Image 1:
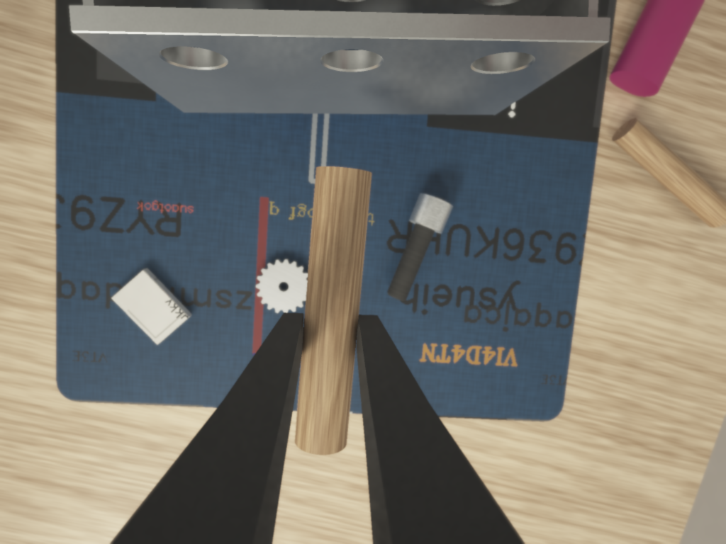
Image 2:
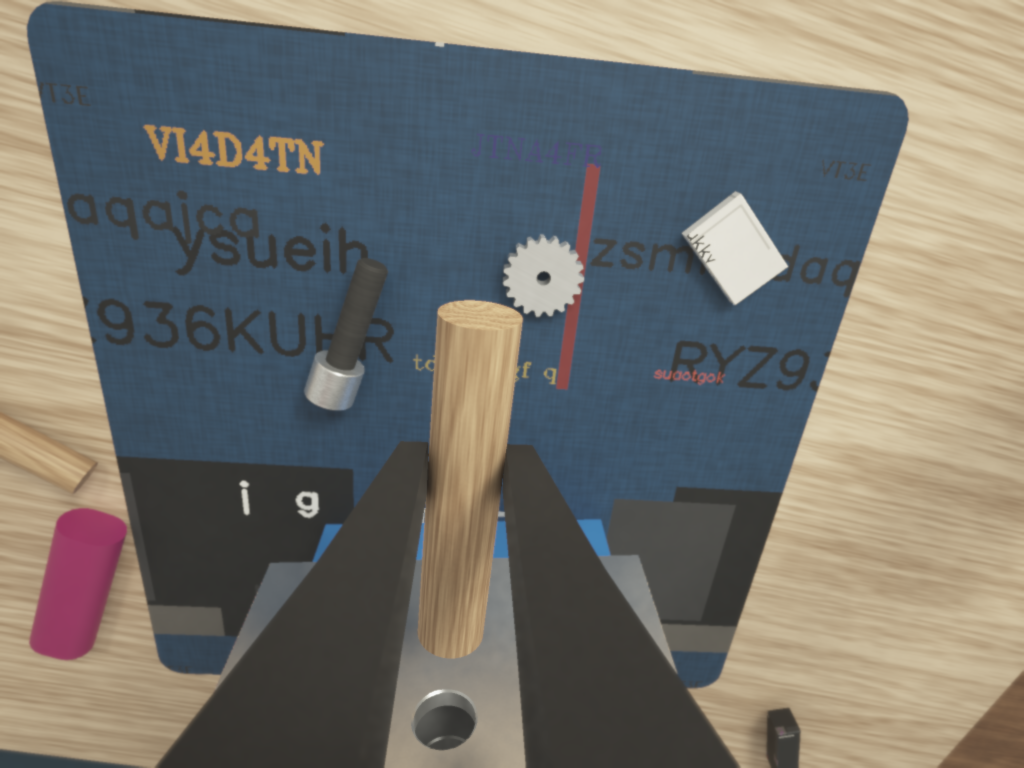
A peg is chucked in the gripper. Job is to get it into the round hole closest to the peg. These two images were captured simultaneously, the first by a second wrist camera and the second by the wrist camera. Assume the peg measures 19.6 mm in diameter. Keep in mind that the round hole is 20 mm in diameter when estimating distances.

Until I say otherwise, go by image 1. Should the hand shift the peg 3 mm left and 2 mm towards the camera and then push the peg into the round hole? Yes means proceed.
No. That move goes the wrong way. Swing the peg's back end 6 degrees right, pivoting on its tip. Shift the peg 3 mm right and 2 mm towards the camera. Then push it straight in.
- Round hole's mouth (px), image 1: (351, 61)
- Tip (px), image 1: (344, 170)
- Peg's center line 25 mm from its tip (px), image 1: (338, 241)
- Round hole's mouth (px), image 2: (444, 718)
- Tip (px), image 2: (450, 631)
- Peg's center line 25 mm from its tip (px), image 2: (456, 566)
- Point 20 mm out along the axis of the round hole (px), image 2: (442, 674)
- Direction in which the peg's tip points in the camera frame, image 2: [-0.11, 0.90, 0.43]
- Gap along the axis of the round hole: 36 mm
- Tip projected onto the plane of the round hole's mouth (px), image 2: (454, 711)
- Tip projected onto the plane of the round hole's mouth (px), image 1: (342, 63)
